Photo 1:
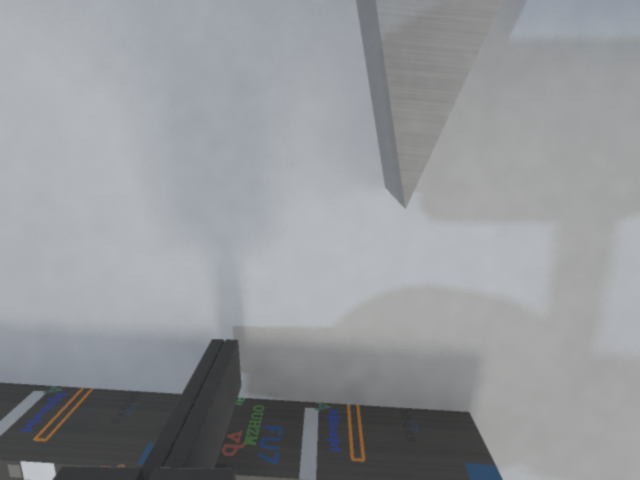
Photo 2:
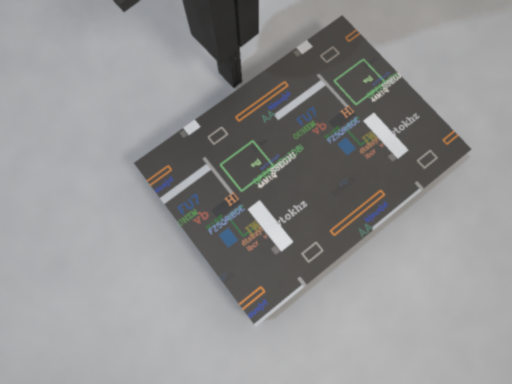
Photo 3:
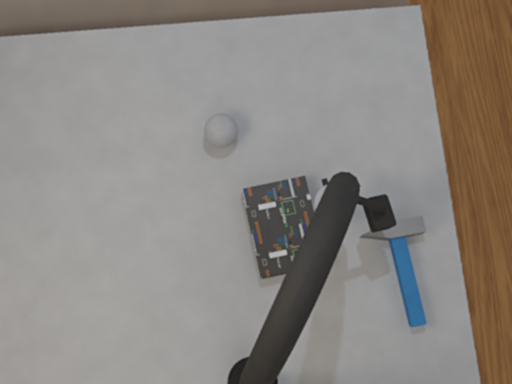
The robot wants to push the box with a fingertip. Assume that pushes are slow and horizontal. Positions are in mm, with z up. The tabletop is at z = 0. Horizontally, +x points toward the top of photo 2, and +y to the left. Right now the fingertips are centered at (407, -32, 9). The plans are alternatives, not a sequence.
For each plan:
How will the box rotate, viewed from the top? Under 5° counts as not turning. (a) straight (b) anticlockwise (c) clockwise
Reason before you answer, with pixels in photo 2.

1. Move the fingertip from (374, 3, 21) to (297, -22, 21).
Center of mass: (300, 163)
Path: (176, 112) to (210, 228)
Looking along the push, its line passes 68 mm right of the center of mass.
Pushing on the right turns it counterclockwise.
Answer: b

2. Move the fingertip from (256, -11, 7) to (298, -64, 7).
Center of mass: (300, 163)
Path: (194, 296) to (277, 231)
Looking along the push, its line passes 25 mm right of the center of mass.
Pushing on the right turns it counterclockwise.
Answer: b

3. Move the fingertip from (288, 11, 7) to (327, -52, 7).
Center of mass: (300, 163)
Path: (162, 246) to (259, 187)
Looking along the push, its line passes 2 mm left of the center of mass.
That leaves almost no lever to turn it.
Answer: a
